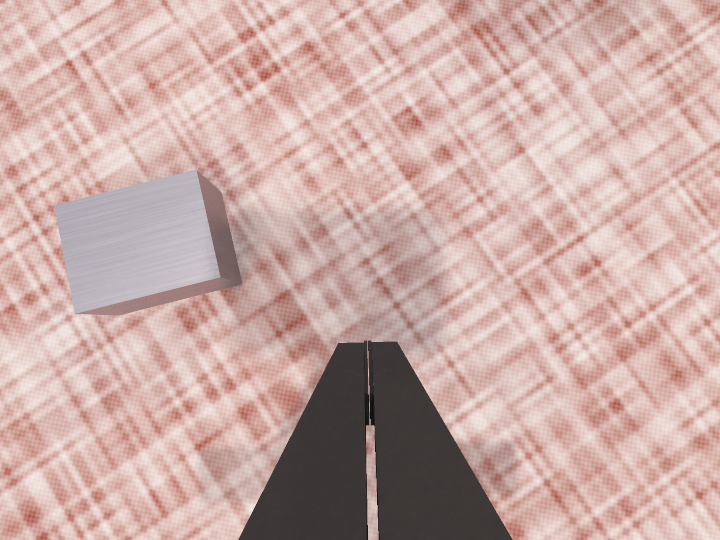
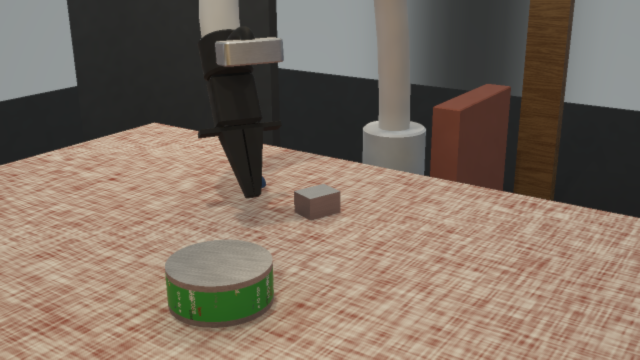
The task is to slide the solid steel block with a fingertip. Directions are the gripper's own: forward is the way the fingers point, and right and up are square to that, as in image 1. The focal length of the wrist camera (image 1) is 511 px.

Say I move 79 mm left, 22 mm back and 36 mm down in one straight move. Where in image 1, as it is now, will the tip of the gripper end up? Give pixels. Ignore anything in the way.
(76, 522)

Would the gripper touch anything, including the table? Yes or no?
No

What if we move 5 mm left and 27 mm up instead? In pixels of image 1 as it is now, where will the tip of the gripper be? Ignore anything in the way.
(346, 265)

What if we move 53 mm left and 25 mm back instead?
(139, 425)
